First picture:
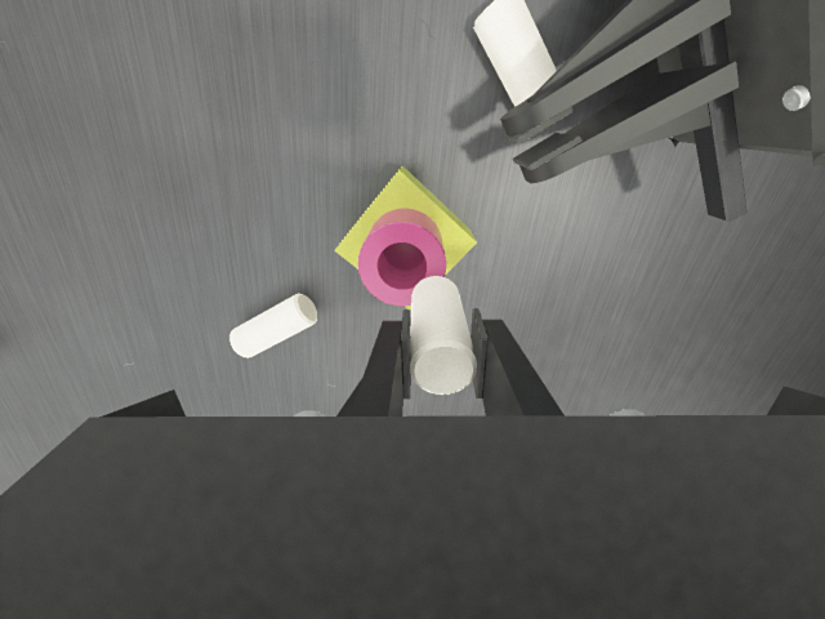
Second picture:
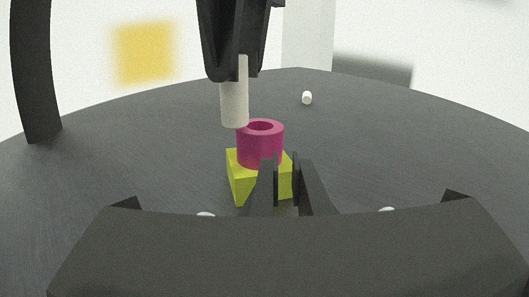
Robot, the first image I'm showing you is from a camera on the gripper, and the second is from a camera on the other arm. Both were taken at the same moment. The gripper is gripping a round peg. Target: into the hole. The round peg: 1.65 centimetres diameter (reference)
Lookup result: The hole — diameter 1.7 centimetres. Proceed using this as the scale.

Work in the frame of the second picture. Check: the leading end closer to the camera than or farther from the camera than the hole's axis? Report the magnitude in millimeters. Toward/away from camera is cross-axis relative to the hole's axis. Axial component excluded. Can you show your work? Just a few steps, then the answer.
The second picture: leading end at [235, 124], hole at [259, 125]
The first picture: leading end at [435, 296], hole at [402, 266]
Let g be the gap along the axis, d the offset away from the second picture's camera, and s the offset to the right in the second picture
s ≈ -15.2 mm
In the second picture it looks 0.2 mm out along the axis: 0.94 g + 0.35 d + 0.02 s = 0.2
In the first picture it looks 13.0 mm across the axis (right is positive): -0.7 d - 0.71 s = 13.0
Solving: g = 1.7 mm, d = -3.2 mm
Answer: Closer, 3.2 mm
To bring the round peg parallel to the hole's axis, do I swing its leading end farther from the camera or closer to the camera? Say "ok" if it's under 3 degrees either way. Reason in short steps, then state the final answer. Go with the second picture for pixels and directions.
If it were straight, the round peg would be seen about 70° from end-on
It's seen about 69° from end-on
Its tail end leans 70 - 69 = 1° closer to the camera, so its leading end points farther from the camera
Answer: ok
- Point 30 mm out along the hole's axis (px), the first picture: [396, 305]
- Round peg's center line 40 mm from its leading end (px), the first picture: [443, 366]
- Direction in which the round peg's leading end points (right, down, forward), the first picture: [0.01, -0.46, 0.89]
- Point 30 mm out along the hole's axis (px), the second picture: [261, 77]
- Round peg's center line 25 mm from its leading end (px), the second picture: [233, 84]
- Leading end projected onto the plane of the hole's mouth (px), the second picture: [235, 127]
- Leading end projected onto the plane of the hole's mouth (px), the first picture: [435, 294]
